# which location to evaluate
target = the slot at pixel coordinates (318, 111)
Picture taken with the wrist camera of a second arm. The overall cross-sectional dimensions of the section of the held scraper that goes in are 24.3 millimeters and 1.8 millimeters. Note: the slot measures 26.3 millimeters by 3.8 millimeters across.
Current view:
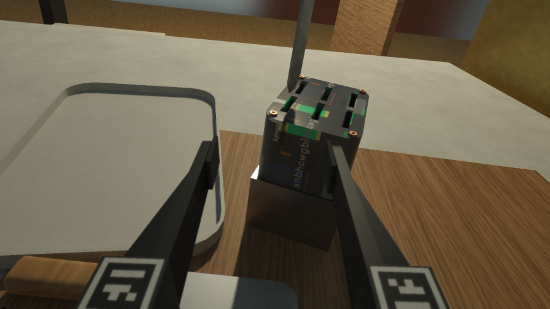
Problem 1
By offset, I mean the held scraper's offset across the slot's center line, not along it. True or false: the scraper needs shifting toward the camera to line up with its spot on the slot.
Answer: True
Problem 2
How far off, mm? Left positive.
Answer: 19 mm
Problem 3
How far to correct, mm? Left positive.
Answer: -19 mm
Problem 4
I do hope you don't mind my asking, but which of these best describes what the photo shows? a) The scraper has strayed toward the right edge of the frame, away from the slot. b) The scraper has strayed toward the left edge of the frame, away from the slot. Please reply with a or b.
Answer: b
